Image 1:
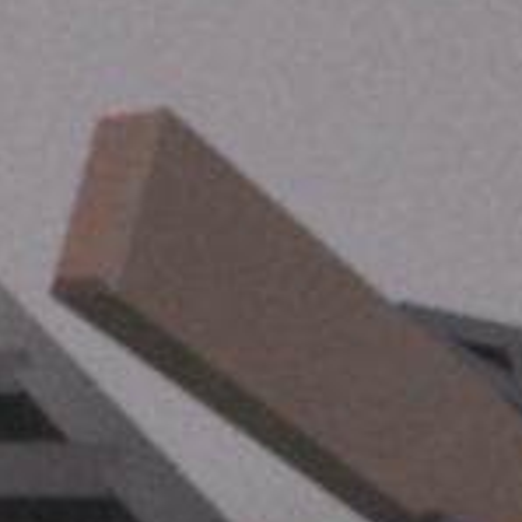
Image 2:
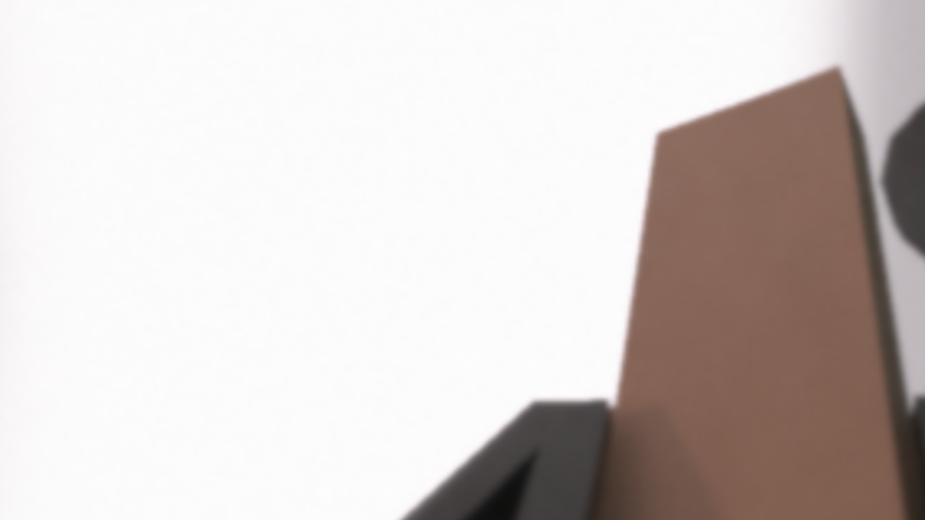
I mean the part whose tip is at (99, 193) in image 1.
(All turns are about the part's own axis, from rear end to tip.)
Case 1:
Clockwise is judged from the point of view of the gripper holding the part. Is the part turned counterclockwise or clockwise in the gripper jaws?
counterclockwise

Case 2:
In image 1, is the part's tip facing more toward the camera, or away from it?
toward

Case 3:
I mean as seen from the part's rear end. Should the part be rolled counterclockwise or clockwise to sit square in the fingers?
clockwise

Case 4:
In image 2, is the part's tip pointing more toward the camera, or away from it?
away

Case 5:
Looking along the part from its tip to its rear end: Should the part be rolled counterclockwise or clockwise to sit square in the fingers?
counterclockwise
